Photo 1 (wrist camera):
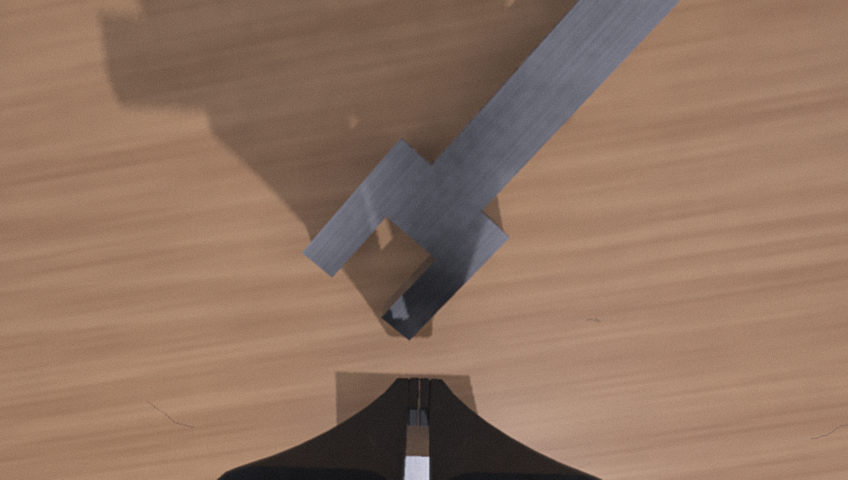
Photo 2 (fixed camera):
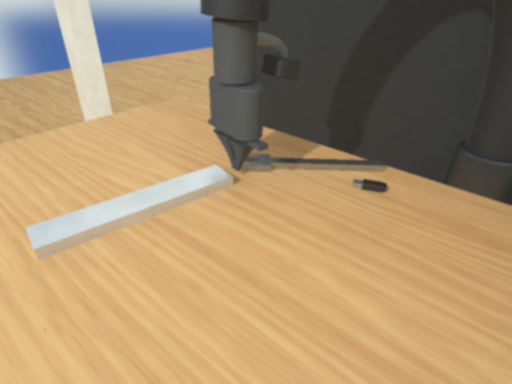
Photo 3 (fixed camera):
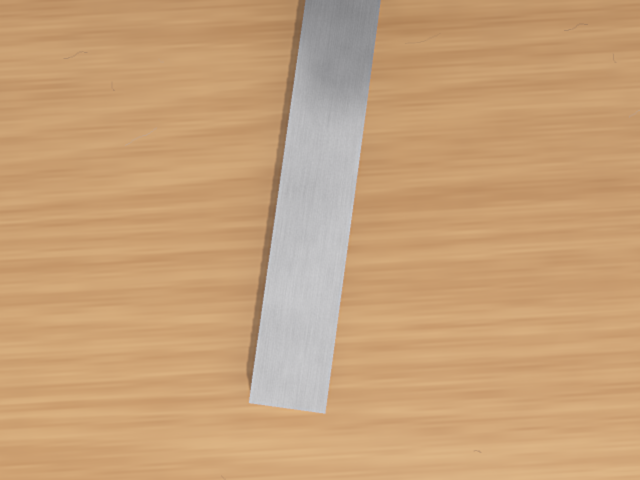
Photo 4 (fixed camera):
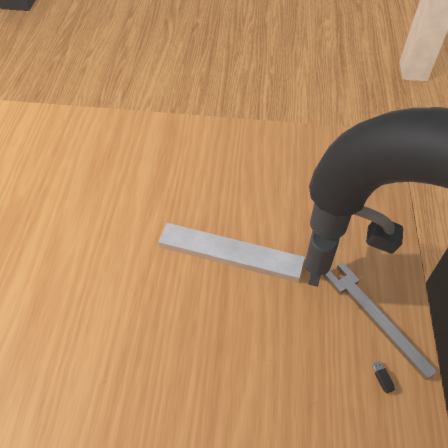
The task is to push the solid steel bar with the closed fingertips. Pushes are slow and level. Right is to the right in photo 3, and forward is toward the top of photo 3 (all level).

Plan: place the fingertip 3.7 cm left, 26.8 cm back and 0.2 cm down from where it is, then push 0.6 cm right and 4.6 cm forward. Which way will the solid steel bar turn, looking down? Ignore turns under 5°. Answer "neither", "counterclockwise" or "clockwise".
neither
